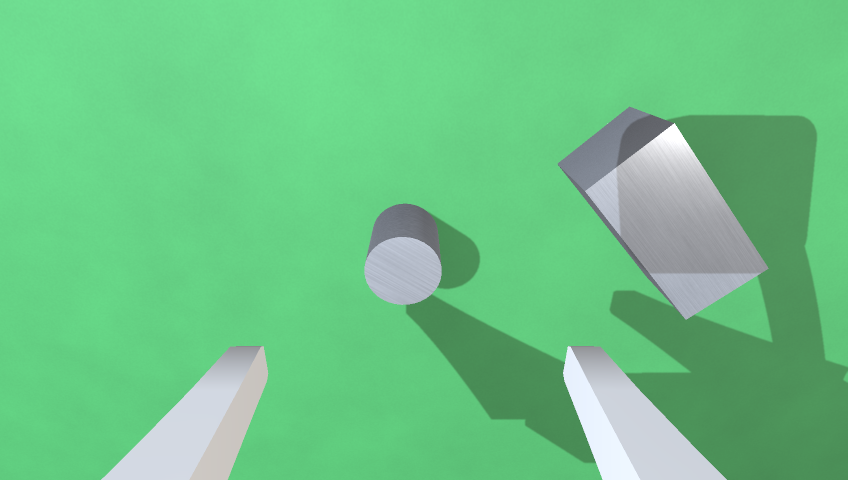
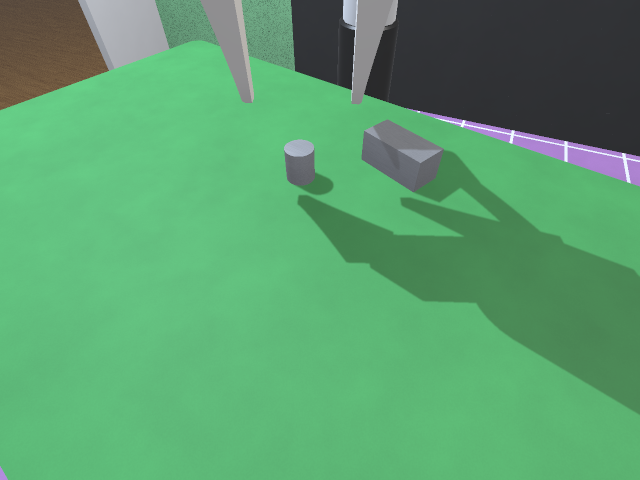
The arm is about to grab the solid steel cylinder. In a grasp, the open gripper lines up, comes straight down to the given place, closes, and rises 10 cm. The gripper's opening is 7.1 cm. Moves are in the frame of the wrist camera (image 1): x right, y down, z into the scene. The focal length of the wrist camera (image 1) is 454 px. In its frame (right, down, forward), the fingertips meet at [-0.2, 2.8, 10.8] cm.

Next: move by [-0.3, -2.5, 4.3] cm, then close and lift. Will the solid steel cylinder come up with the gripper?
Yes.
